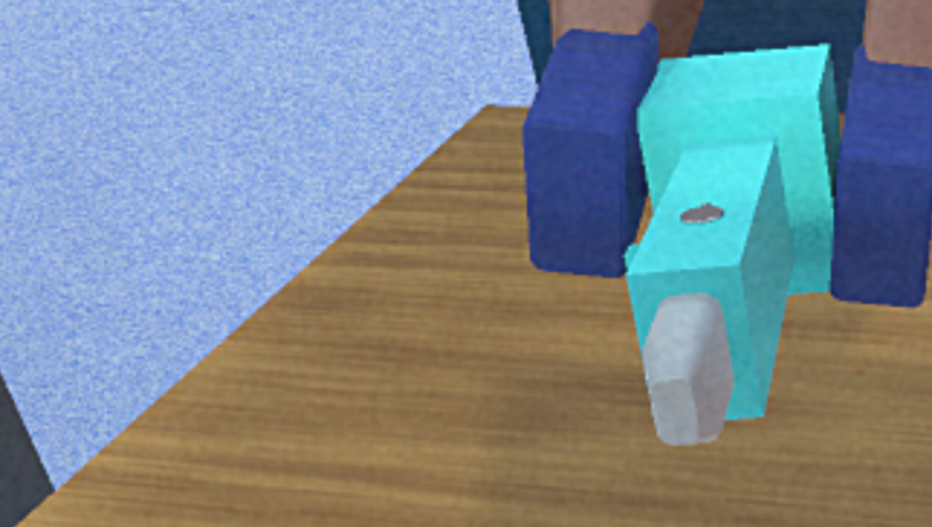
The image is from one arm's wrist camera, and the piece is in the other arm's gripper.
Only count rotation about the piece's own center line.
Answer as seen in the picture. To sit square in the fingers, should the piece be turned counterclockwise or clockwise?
Clockwise

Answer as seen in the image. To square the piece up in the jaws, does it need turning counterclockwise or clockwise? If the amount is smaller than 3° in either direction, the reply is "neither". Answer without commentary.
Clockwise

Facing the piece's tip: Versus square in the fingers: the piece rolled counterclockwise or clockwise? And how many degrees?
Counterclockwise, 12°

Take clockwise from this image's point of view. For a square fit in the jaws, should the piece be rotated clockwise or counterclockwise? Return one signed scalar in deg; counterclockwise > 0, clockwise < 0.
-12
